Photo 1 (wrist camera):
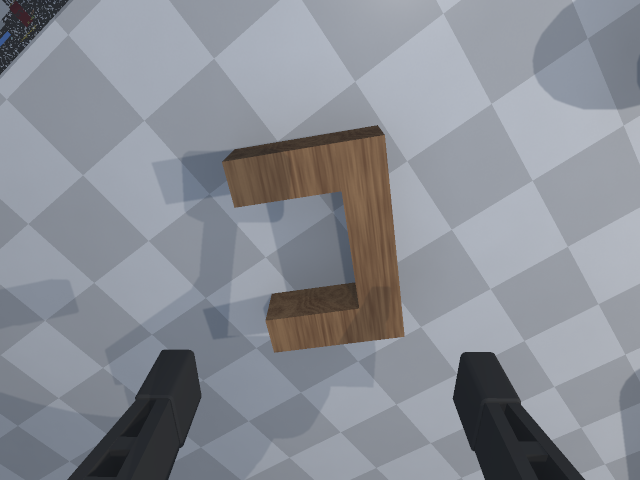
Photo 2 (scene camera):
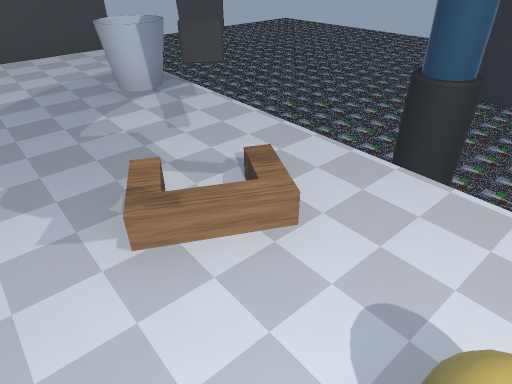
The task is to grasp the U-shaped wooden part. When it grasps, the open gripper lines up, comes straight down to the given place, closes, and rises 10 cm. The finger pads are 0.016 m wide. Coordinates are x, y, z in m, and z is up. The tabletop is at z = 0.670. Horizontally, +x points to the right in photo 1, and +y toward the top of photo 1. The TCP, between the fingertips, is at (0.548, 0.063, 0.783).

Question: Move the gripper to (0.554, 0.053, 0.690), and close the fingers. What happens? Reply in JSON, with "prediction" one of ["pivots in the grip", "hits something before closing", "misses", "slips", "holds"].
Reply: {"prediction": "holds"}

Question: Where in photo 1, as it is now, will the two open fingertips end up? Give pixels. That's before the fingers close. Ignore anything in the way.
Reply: (265, 257) and (410, 258)

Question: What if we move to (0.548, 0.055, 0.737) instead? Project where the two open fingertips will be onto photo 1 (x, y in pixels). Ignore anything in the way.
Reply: (234, 307) and (419, 308)

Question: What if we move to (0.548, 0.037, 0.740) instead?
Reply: (237, 345) and (416, 346)

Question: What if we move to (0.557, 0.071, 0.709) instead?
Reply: (263, 240) and (429, 241)

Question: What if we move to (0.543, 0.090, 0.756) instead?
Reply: (196, 249) and (427, 250)
